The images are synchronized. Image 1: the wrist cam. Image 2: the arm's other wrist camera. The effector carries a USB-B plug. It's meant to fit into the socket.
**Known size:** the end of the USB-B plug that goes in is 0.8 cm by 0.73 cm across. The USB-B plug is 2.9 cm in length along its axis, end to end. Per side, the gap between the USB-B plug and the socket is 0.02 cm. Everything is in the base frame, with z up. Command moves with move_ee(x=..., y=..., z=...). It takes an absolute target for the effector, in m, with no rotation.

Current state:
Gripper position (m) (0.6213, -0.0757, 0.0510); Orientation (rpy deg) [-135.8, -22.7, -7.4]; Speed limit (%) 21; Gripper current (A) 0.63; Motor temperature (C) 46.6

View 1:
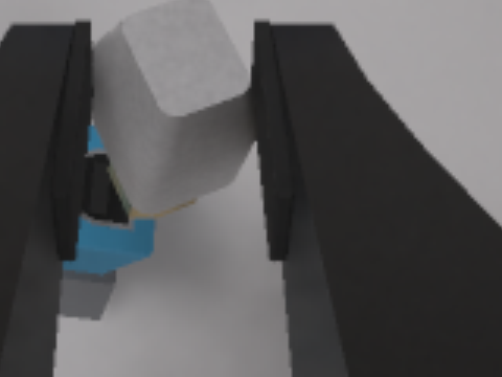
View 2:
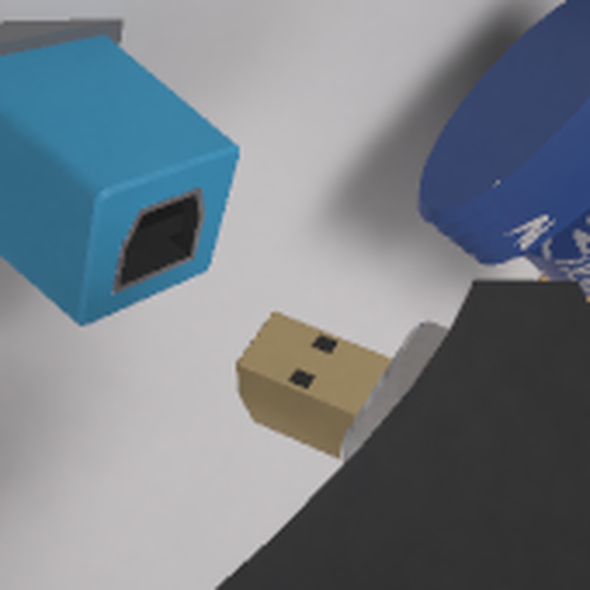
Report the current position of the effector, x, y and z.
(0.6213, -0.0757, 0.0510)
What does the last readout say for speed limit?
21%
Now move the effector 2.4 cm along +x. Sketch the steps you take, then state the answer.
Now at (0.6213, -0.0757, 0.0510)
Move by (0.0240, 0.0000, 0.0000)
x: 0.6213 + 0.0240 = 0.6453
y: -0.0757 + 0.0000 = -0.0757
z: 0.0510 + 0.0000 = 0.0510
Final answer: move_ee(x=0.6453, y=-0.0757, z=0.0510)
